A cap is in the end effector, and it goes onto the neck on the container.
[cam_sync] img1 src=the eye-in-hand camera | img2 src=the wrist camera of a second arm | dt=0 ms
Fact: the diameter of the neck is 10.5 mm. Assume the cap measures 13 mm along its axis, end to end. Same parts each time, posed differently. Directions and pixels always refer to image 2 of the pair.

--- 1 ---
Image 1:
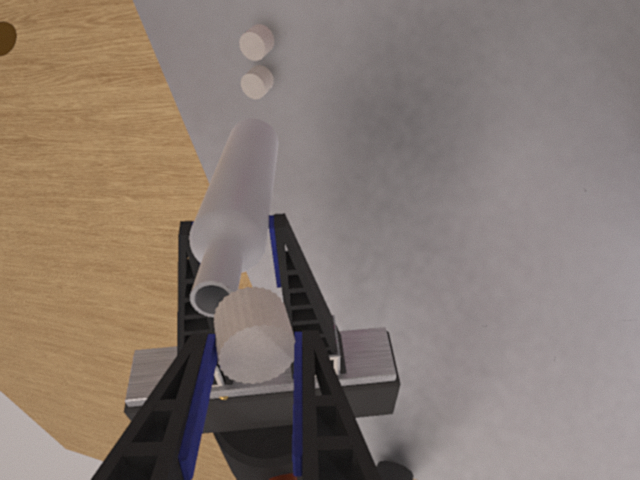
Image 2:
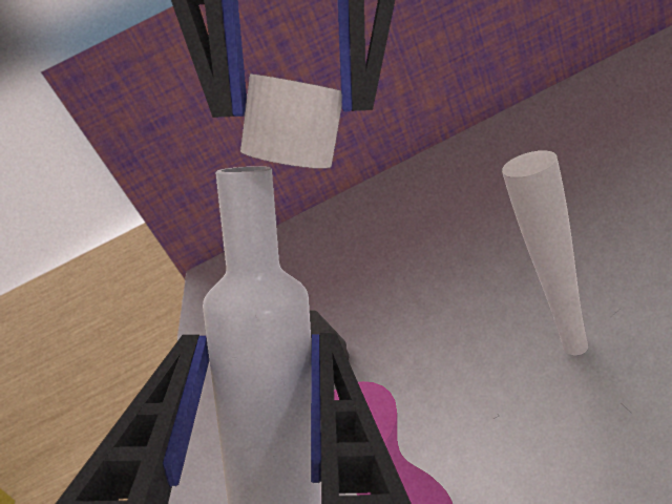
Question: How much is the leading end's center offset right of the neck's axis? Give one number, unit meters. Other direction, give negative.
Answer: 0.0080
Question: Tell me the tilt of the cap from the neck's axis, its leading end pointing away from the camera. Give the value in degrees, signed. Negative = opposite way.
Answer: 3
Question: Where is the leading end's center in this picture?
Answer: (286, 158)
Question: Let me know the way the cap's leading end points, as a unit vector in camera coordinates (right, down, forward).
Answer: [-0.18, 0.94, 0.28]
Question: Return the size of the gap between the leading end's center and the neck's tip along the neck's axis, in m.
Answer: 0.0020 m

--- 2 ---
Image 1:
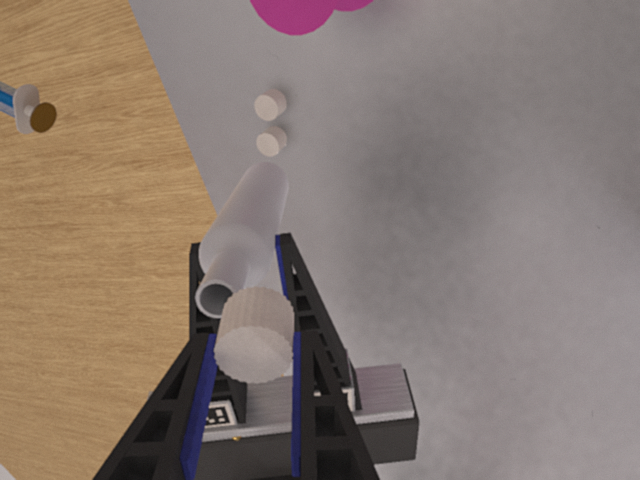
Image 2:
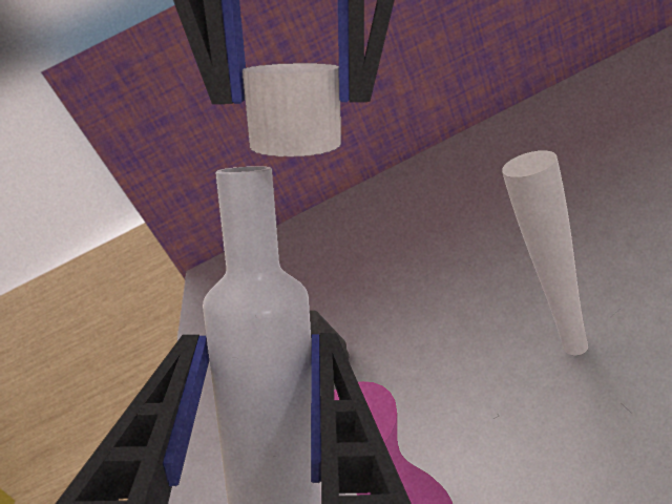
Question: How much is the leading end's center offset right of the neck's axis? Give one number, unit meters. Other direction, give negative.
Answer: 0.0100
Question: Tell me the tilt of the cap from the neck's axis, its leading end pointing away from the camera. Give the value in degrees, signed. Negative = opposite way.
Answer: 10
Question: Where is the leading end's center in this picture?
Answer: (295, 144)
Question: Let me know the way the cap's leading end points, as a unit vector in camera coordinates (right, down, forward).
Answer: [0.02, 0.90, 0.44]
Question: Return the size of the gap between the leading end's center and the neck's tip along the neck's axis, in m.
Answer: 0.0043 m

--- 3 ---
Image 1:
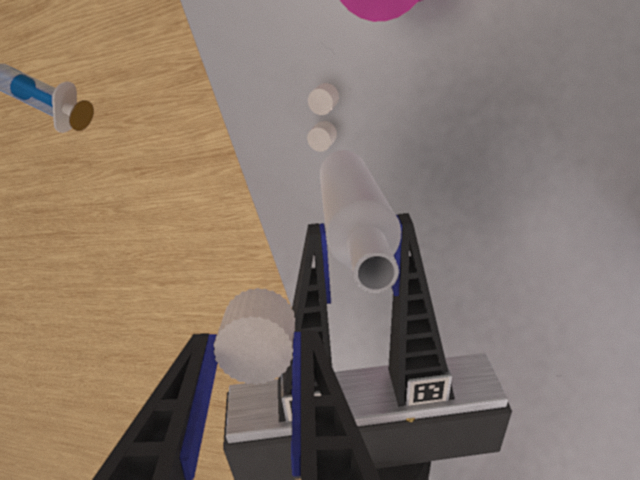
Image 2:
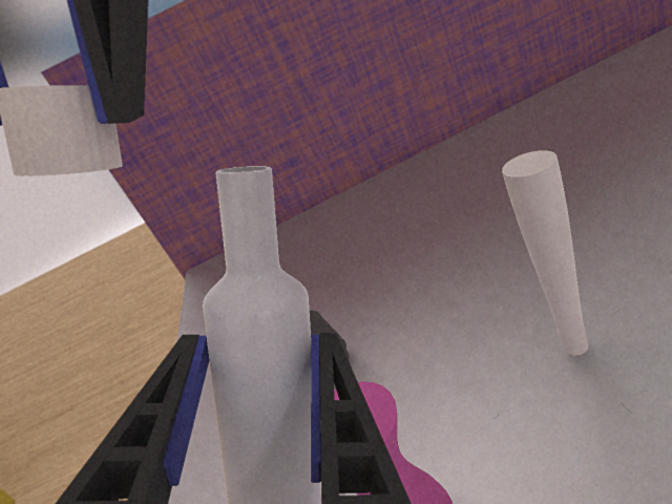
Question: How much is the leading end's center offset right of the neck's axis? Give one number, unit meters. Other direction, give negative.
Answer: -0.0295
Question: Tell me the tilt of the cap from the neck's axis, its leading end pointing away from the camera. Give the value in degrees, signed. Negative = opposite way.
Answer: 0
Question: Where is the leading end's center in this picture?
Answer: (70, 169)
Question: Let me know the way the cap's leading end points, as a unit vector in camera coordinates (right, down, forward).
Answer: [0.04, 0.96, 0.27]
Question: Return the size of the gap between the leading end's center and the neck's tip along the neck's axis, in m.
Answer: 0.0022 m

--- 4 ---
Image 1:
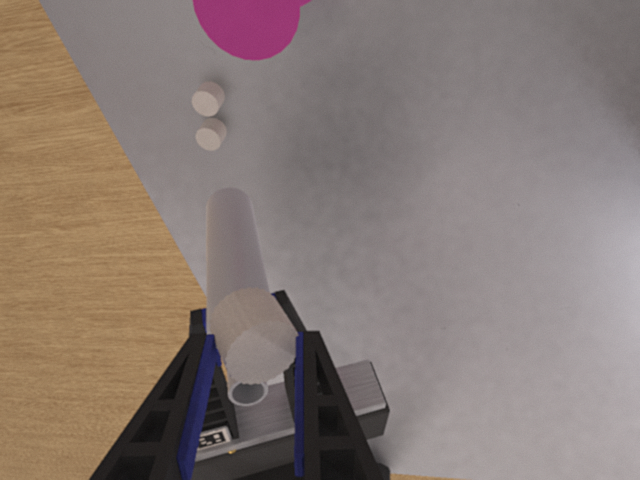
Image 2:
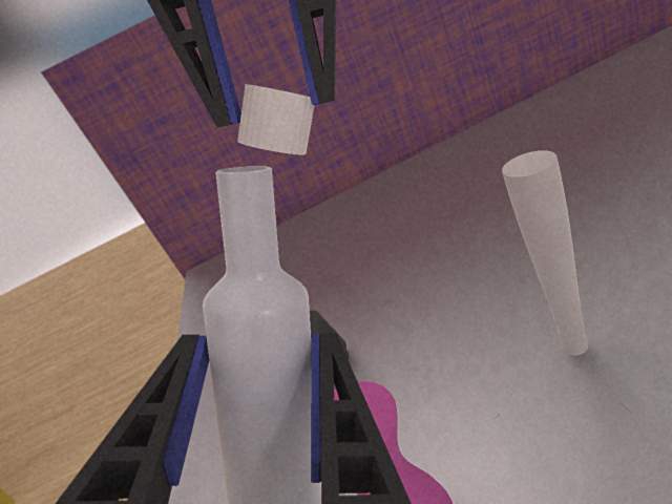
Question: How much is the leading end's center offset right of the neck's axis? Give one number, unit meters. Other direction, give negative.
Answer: 0.0063
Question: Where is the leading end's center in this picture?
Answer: (272, 147)
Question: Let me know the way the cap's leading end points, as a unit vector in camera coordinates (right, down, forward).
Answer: [-0.19, 0.95, 0.26]
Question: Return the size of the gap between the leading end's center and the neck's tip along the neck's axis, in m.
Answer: 0.0021 m

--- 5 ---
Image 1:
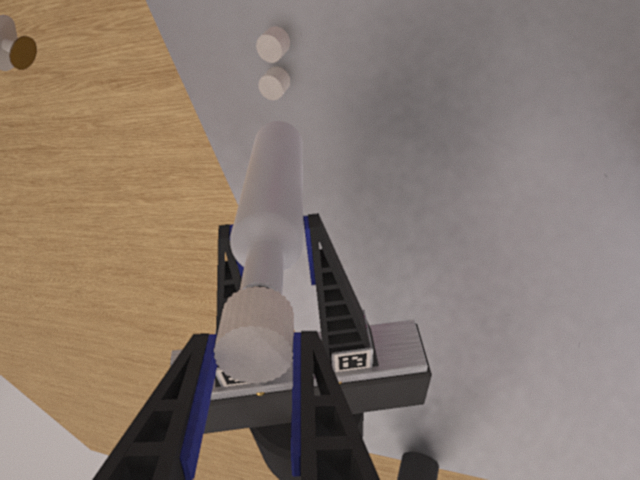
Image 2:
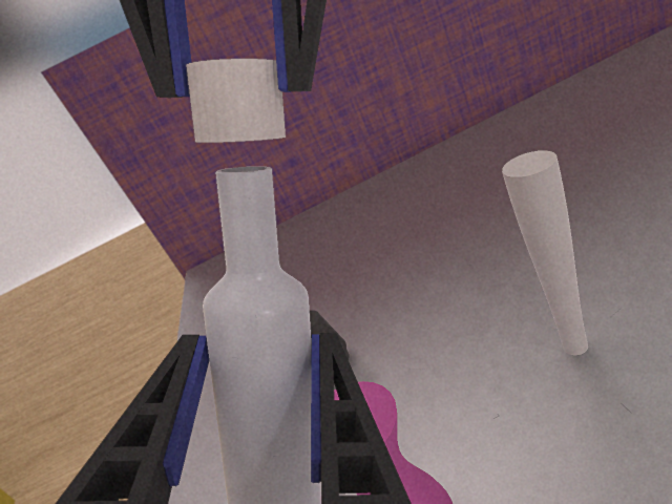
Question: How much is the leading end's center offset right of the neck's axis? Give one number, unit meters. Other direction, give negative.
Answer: 0.0000
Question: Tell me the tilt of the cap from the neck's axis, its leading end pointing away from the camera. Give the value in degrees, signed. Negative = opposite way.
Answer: 0
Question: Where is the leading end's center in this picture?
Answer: (241, 139)
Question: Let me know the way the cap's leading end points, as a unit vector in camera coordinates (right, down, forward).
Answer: [0.04, 0.96, 0.27]
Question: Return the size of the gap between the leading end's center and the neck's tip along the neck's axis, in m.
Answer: 0.0056 m
